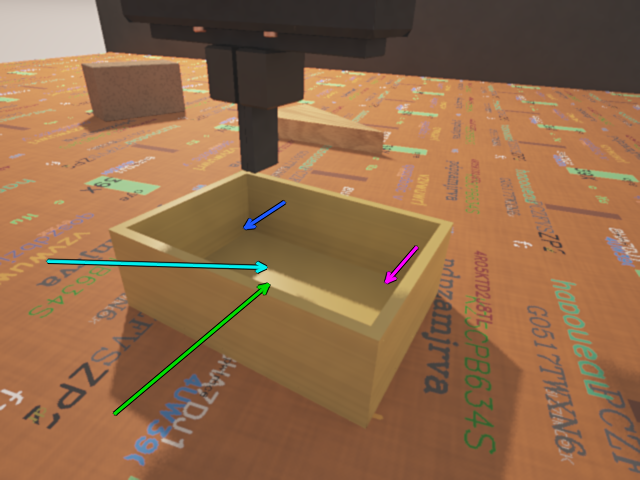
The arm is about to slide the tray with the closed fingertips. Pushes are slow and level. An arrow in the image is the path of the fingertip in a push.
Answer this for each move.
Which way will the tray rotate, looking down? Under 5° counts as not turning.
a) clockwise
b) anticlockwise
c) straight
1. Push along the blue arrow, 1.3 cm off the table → b
